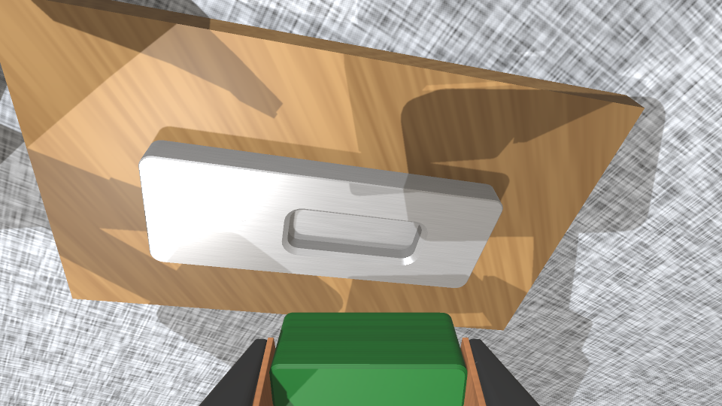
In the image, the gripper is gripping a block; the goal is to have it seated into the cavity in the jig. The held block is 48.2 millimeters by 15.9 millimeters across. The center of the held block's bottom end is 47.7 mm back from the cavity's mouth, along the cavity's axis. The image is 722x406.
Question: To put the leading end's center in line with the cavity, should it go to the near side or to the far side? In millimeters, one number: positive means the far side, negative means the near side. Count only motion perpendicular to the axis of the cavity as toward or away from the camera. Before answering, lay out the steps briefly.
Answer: Leading end at [367, 333], cavity at [355, 238]
Gap along the axis ≈ 47.7 mm
Pushed straight in, it lands at [358, 227]
Its miss has a component of 10.7 px to the near side
Scale that way ≈ 1.95 px/mm
Offset = 10.7 / 1.95 = 5.5 mm
So: 5.5
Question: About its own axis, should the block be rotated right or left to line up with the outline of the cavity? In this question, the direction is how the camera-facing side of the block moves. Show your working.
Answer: Across its leading end, its midline runs from [288, 332] to [447, 333]
Matched to the cavity, that would run from [288, 320] to [444, 345]
So it's rolled about 11° left
So: Right
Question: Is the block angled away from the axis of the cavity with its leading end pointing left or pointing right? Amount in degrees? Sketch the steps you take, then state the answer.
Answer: Leading end at [367, 333]
20 mm back along its center line: [368, 386]
If it were straight, that would be at [373, 399]
The difference has a component of 4.5 px left
At about 3.97 px/mm, that's 4.5 / 3.97 = 1.1 mm
Its tail end leans asin(1.1 / 20) = 3° that way, so its leading end points right
So: Right, 3°
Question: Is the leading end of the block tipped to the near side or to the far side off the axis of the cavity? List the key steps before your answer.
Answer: Leading end at [367, 333]
20 mm back along its center line: [368, 386]
If it were straight, that would be at [373, 399]
The difference has a component of 10.5 px to the near side
At about 2.08 px/mm, that's 10.5 / 2.08 = 5.0 mm
Its tail end leans asin(5.0 / 20) = 14° that way, so its leading end points to the far side
So: Far side
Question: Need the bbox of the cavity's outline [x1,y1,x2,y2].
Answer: [287, 213, 422, 261]
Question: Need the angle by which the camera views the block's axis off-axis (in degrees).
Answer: 40°
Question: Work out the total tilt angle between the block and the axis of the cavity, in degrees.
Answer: 15°
